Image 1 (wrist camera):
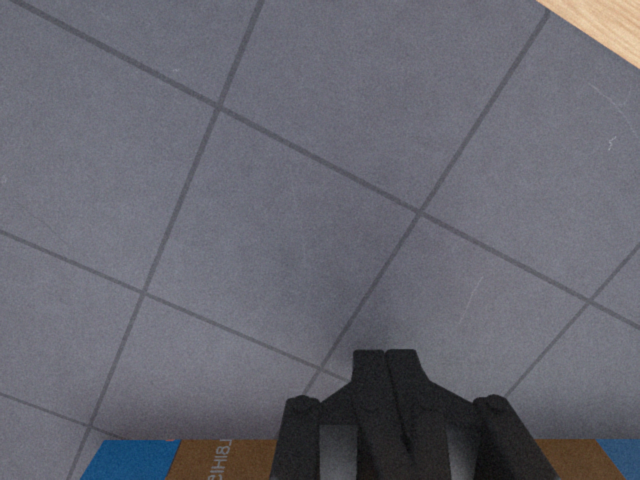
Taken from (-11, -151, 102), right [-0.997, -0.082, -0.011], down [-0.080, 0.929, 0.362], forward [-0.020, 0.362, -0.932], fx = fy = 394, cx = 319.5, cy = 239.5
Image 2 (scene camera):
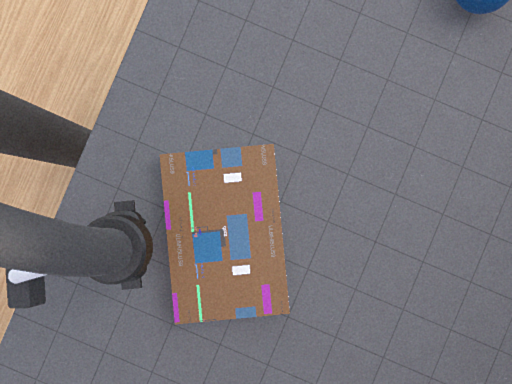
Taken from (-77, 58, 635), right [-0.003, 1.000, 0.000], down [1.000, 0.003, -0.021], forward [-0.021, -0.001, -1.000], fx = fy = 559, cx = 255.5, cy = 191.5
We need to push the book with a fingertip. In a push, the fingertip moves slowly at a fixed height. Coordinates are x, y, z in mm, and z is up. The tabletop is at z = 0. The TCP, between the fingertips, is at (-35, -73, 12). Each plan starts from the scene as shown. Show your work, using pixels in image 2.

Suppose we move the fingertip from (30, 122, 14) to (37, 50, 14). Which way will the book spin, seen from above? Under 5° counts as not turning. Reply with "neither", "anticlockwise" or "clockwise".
Center of mass: (225, 233)
Path: (313, 300) to (248, 306)
Looking along the push, its line passes 83 mm left of the center of mass.
Pushing on the left turns it clockwise.
Answer: clockwise

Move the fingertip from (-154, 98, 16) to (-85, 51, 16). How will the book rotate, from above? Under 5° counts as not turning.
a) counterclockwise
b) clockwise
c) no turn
Center of mass: (225, 233)
Path: (291, 134) to (250, 196)
The line of the push goes through the center of mass.
The fingertip meets that side 50° from head-on, so it slides along it, and the force ends up right of the center of mass.
That turns it counterclockwise.
Answer: a

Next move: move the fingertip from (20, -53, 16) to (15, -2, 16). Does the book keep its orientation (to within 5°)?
Center of mass: (225, 233)
Path: (154, 291) to (201, 287)
Looking along the push, its line passes 57 mm right of the center of mass.
Pushing on the right turns it counterclockwise.
Answer: No.
